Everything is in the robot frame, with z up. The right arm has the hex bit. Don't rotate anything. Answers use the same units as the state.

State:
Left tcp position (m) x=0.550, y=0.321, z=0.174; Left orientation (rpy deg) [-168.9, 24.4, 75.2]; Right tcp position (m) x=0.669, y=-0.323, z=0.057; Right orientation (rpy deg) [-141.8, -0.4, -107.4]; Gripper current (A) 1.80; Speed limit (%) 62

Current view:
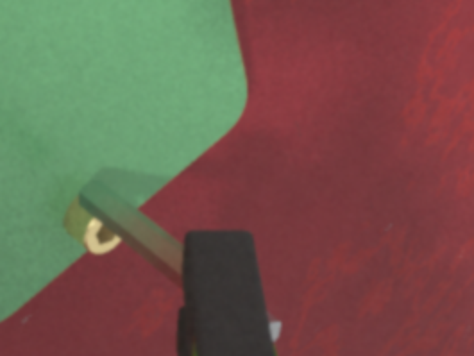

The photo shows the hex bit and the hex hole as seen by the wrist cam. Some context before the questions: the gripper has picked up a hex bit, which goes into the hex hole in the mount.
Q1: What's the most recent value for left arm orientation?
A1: [-168.9, 24.4, 75.2]
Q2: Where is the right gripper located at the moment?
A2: x=0.669, y=-0.323, z=0.057
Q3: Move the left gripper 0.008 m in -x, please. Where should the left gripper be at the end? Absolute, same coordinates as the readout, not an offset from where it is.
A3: x=0.542, y=0.321, z=0.174
